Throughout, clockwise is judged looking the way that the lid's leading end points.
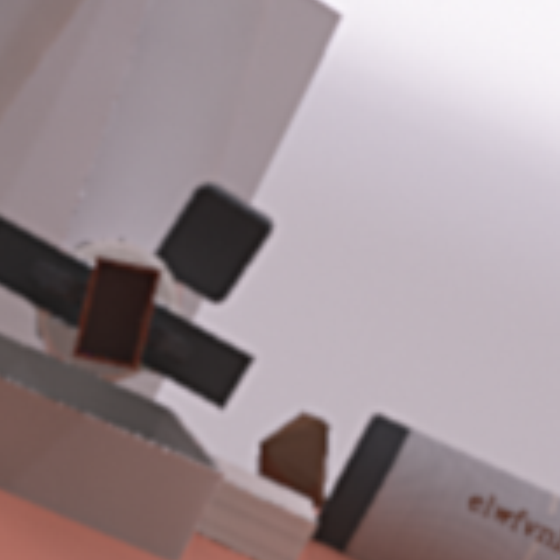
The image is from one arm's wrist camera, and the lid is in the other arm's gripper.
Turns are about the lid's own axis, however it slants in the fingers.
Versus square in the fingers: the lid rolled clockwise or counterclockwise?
Clockwise

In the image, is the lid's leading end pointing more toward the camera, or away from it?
Toward
